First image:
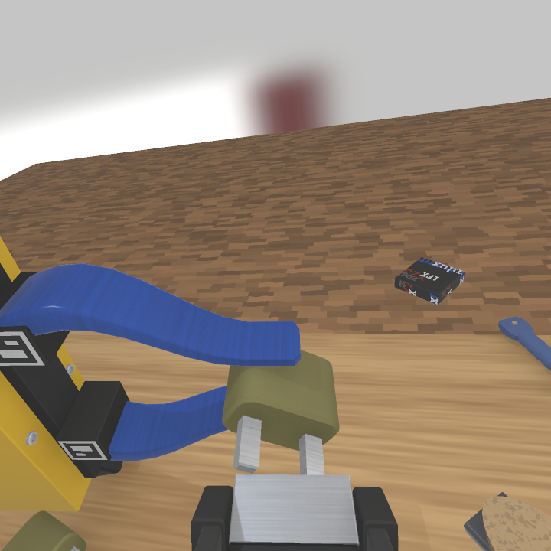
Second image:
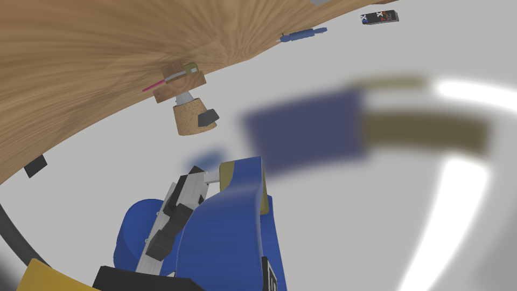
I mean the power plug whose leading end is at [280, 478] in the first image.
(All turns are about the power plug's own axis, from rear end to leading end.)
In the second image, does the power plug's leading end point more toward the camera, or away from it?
Away

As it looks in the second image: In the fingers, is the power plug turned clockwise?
No

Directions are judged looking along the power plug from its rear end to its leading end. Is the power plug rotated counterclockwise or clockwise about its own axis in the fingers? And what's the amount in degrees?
Counterclockwise, 29.1°
